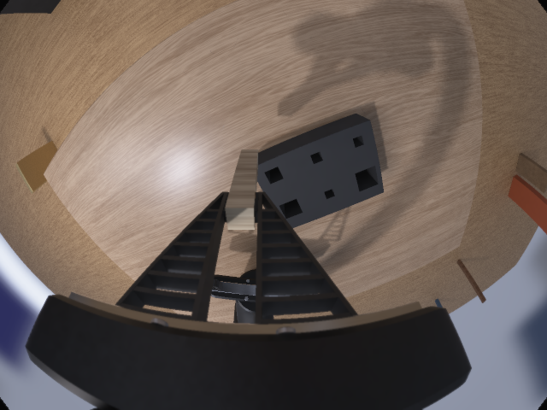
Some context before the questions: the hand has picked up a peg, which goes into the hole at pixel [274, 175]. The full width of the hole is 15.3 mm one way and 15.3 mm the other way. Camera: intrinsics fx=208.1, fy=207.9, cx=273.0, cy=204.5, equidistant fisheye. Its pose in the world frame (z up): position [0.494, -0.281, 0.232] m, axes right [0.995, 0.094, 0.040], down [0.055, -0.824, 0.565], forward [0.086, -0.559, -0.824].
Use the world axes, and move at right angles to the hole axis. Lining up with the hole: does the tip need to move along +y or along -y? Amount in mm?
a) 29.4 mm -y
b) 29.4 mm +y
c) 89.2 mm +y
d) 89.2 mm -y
a
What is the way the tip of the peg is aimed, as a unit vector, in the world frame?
[0.00, 0.00, -1.00]
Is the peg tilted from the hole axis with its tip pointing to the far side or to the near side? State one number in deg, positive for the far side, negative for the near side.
0
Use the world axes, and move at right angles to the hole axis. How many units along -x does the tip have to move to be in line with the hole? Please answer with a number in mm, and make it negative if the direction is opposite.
-24.6
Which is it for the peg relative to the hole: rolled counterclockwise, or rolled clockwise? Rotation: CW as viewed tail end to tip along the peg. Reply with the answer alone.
Clockwise
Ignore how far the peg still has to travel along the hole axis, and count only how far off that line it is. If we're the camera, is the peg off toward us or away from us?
toward us
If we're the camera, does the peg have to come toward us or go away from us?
away from us
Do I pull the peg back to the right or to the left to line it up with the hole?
right
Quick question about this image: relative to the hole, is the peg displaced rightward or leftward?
It's displaced leftward.
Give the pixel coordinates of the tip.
(249, 157)
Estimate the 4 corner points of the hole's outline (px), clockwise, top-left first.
(264, 172), (277, 166), (283, 178), (270, 184)
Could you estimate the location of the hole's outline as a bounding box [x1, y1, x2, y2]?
[264, 166, 283, 184]
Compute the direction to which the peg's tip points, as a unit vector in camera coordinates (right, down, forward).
[-0.04, -0.56, 0.82]
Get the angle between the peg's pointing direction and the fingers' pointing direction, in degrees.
0°
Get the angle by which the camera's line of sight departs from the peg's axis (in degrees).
22°
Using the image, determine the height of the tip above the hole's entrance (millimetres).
27.3 mm
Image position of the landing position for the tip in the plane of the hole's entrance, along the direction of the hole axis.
(251, 147)
